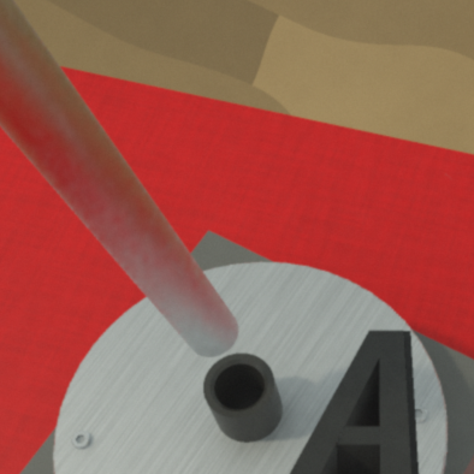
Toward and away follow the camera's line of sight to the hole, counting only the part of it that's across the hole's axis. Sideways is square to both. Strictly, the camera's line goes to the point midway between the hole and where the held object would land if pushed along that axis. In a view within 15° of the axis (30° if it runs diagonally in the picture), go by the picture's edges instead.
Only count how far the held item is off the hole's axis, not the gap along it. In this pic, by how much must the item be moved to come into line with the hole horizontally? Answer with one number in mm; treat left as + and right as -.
-1.1 mm
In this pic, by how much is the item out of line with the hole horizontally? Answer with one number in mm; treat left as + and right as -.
+1.1 mm
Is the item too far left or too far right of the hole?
left
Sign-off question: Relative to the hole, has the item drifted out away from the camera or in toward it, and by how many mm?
Out away from the camera, 4.1 mm
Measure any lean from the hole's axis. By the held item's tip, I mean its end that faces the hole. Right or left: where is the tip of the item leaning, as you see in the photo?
right
